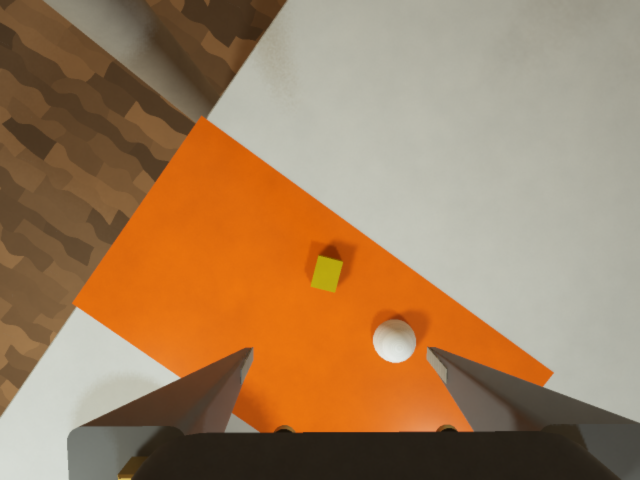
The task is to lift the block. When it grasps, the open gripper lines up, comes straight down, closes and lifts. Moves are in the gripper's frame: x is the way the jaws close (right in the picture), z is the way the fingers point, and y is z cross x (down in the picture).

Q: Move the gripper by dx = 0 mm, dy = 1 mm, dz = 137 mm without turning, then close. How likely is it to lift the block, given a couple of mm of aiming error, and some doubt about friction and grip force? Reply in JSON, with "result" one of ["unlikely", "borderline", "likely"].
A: {"result": "borderline"}

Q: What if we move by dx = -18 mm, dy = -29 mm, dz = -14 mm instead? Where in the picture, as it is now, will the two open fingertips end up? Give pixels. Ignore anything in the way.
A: (198, 296) and (394, 296)

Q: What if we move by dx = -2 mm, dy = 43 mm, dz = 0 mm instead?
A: (249, 445) and (419, 444)

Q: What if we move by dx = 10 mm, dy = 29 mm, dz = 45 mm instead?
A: (285, 368) and (415, 367)

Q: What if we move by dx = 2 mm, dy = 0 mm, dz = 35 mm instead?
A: (269, 327) and (408, 327)

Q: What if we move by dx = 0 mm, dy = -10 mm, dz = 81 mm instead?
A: (276, 290) and (387, 290)

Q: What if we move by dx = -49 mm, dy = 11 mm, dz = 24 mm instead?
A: (169, 355) and (318, 354)

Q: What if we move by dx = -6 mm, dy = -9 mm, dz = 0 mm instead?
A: (238, 333) and (412, 332)

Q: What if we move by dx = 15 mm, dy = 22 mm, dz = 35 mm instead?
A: (293, 365) and (430, 365)
